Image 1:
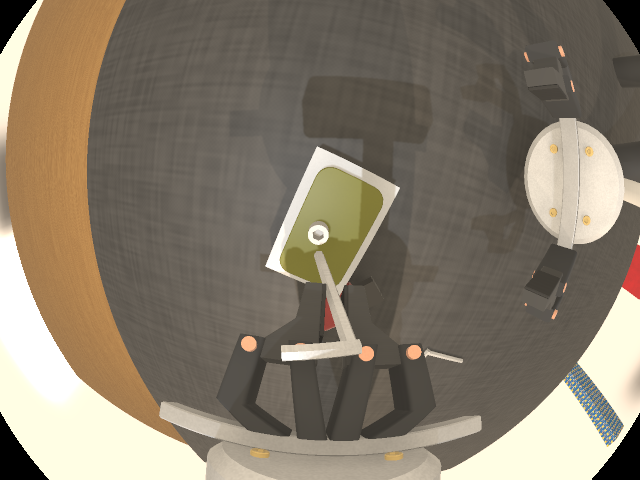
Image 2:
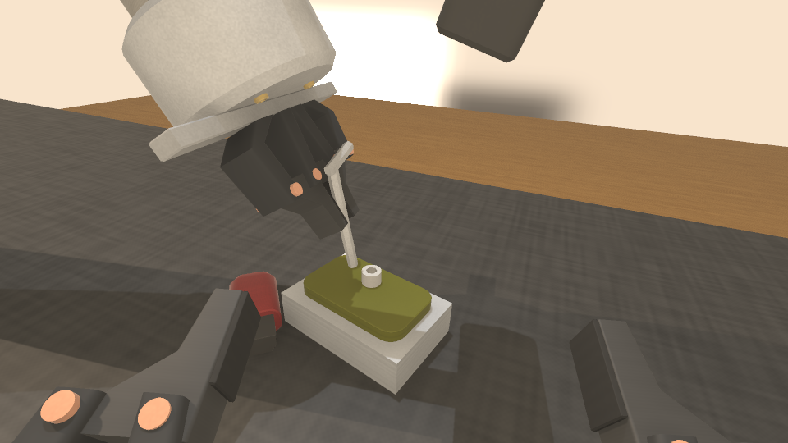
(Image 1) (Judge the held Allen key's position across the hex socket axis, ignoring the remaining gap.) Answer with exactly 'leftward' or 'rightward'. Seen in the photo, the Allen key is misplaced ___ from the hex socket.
rightward
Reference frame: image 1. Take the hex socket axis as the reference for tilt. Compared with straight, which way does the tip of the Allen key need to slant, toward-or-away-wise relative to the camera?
Away from the camera
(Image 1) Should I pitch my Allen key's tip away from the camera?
Yes.
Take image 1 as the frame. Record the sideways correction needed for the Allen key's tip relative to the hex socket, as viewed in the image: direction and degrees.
Right, 11.8°
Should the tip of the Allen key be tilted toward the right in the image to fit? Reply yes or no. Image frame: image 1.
yes
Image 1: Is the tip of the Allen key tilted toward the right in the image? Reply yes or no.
no
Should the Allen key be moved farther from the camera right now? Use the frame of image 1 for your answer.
No
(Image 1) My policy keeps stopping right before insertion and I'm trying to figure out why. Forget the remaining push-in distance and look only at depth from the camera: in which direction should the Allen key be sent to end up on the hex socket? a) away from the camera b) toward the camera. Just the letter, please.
b
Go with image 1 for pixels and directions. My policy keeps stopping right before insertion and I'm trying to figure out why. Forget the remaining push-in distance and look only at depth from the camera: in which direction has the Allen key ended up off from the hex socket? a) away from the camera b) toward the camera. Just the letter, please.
a
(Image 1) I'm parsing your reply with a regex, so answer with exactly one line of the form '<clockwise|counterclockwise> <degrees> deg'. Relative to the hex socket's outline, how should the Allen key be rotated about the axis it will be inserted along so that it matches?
clockwise 20.5 deg
